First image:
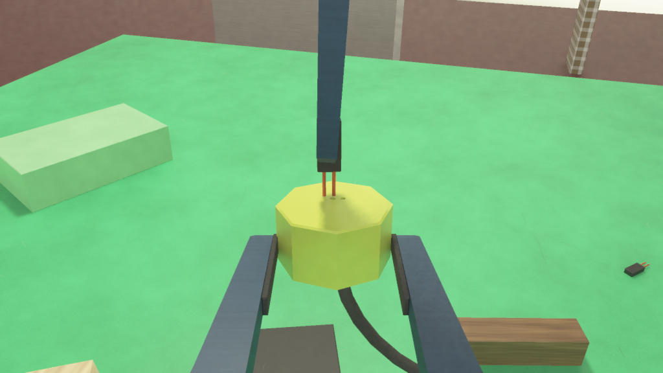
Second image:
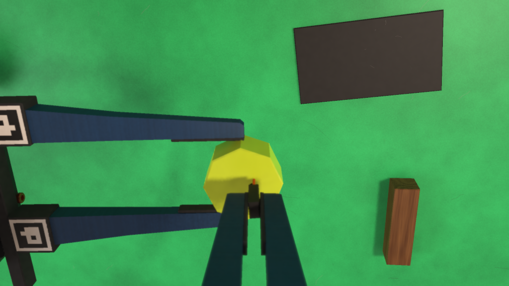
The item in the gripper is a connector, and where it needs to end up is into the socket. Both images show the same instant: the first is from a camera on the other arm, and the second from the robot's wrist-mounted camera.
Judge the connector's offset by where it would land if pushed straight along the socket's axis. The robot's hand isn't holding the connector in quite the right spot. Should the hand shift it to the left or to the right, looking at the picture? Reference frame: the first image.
It should shift it to the right.
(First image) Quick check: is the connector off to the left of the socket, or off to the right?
It's off to the left.
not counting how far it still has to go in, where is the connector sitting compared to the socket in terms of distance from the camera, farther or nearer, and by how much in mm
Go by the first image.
farther, 1.0 mm
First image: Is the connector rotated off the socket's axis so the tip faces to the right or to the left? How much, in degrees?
0 deg
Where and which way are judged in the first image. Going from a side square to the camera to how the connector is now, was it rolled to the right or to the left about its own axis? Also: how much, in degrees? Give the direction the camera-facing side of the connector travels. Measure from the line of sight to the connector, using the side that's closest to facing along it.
Unclear from this view: somewhere between 11 deg left and 24 deg right. I'd look again from closer, or from another side.
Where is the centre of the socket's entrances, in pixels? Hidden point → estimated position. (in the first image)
[337, 198]
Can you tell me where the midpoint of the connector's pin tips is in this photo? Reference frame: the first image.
[329, 195]
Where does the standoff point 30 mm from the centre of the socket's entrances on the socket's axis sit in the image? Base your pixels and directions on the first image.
[338, 85]
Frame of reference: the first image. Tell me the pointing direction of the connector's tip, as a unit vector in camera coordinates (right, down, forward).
[0.00, 0.91, 0.41]
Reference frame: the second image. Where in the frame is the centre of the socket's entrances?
[251, 188]
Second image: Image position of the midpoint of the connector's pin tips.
[254, 182]
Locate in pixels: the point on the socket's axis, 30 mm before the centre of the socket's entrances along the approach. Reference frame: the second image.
[251, 231]
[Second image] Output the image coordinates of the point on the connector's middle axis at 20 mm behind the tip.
[254, 209]
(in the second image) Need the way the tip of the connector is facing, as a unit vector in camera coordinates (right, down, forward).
[0.00, -0.35, 0.94]
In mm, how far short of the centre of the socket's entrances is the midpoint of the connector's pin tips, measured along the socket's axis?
0.3 mm
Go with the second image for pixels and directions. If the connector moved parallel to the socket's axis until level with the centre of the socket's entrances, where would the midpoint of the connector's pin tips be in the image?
[254, 182]
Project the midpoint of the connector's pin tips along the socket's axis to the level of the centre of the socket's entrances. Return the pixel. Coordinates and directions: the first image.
[329, 196]
